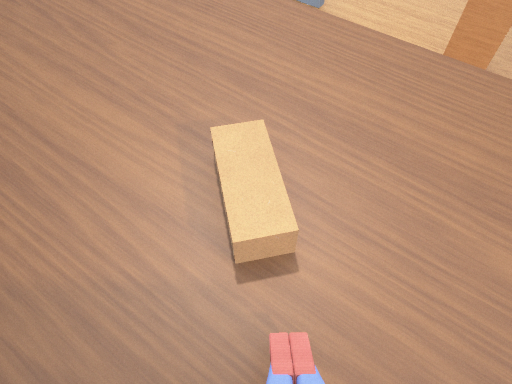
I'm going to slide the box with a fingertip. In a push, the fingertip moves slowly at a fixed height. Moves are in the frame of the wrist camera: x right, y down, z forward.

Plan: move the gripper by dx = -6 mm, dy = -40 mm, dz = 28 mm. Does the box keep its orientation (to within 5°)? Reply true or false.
true

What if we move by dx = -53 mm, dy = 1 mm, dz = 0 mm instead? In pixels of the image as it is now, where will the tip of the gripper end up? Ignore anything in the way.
[161, 340]

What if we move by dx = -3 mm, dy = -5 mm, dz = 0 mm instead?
[280, 327]

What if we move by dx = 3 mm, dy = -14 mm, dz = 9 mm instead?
[293, 298]

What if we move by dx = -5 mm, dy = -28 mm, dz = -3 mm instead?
[275, 273]
